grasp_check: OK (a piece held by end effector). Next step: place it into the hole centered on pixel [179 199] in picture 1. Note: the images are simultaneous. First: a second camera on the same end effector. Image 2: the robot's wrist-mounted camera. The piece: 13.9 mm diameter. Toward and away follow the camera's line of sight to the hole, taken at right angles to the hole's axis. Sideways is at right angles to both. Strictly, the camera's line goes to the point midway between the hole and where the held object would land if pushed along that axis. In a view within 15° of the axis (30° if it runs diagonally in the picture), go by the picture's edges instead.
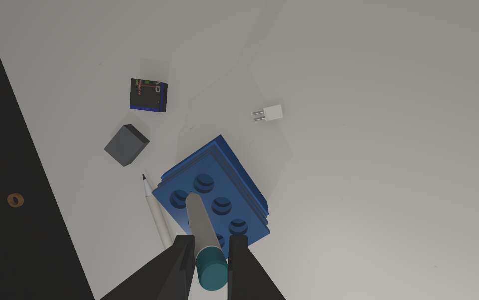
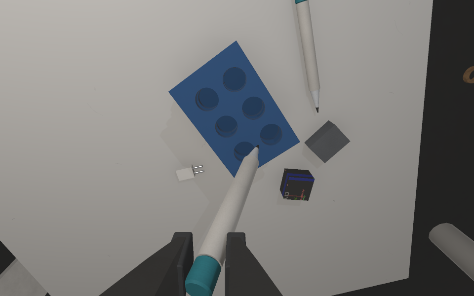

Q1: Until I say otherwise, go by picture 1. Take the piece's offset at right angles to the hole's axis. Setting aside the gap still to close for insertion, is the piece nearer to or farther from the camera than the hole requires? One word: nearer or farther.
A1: nearer
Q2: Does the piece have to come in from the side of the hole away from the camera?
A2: No
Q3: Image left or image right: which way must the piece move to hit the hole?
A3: Image left
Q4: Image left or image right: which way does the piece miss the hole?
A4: Image right
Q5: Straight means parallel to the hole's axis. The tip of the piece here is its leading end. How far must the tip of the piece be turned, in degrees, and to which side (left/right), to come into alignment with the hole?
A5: 9 degrees, right
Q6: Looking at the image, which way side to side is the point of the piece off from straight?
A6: Left
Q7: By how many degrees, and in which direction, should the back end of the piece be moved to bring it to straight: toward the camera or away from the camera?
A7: 16°, away from the camera
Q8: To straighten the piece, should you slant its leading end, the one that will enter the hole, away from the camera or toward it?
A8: toward
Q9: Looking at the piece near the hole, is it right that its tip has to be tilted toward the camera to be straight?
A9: Yes
